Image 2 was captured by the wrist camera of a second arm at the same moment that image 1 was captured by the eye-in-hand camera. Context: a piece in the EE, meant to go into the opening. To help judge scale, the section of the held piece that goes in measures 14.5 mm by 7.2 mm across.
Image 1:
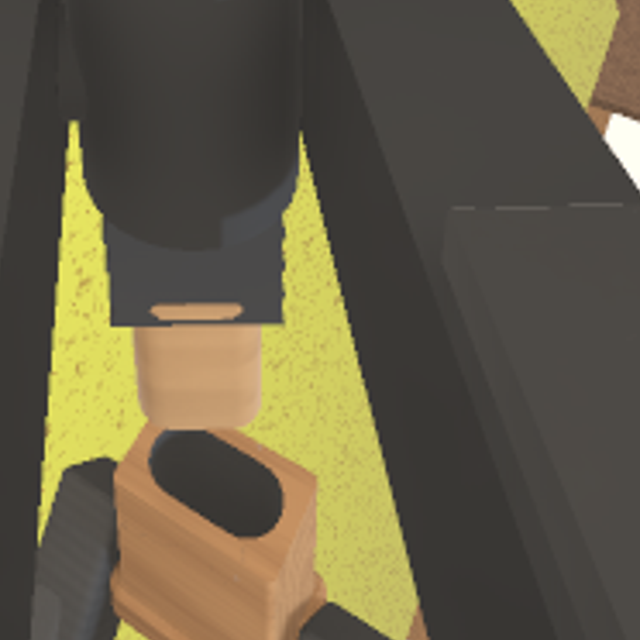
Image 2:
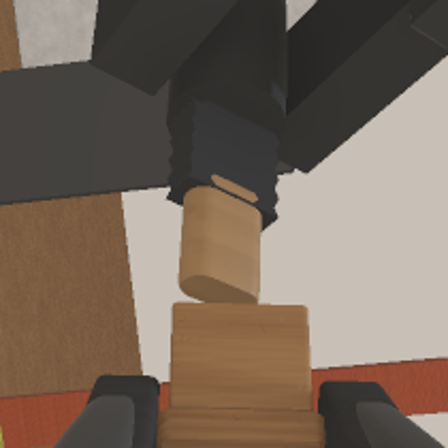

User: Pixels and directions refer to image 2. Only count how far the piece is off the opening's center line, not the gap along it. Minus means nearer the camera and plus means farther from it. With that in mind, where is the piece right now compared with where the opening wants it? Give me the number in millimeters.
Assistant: +2 mm

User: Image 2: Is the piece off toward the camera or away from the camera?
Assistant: away from the camera

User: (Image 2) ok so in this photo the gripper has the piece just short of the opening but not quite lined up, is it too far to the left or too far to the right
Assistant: too far to the left

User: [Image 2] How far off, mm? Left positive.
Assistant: 3 mm

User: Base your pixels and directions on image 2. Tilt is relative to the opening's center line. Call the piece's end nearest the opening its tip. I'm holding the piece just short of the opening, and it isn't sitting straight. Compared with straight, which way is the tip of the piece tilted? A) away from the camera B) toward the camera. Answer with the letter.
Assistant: A

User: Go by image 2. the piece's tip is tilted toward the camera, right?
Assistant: no

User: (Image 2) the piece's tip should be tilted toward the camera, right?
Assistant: yes

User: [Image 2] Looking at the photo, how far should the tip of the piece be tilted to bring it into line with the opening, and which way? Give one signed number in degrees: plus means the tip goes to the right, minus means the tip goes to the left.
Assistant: 2°

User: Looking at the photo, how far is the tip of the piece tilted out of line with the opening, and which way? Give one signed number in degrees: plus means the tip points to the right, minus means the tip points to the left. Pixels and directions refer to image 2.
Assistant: -2°
